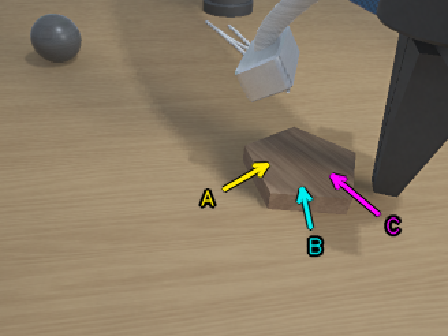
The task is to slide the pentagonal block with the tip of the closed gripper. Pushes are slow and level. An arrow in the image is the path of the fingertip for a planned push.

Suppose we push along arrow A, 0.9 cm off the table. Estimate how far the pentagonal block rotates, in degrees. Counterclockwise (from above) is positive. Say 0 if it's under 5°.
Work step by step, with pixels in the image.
The push goes from (224, 189) to (266, 164).
In the image, it goes mostly right.
The center of mass is at (300, 168).
The push's line passes above the center of mass.
Pushing right, above the center of mass, turns it clockwise.
Answer: -15
